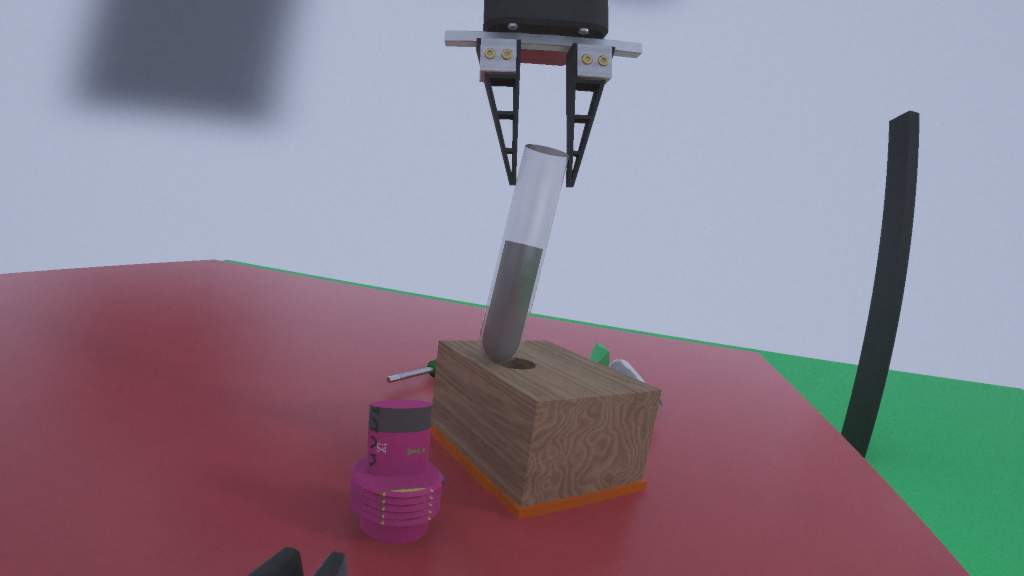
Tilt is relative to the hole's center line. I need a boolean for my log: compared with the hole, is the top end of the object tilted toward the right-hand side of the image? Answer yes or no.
yes

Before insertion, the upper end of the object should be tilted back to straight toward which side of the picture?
Left

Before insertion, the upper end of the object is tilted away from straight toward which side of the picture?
Right

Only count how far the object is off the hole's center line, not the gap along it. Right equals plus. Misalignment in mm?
-9 mm

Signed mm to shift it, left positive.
-9 mm

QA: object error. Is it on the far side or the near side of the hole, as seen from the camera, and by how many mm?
Near side, 4 mm

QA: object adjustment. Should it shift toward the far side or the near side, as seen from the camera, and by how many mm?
Far side, 4 mm
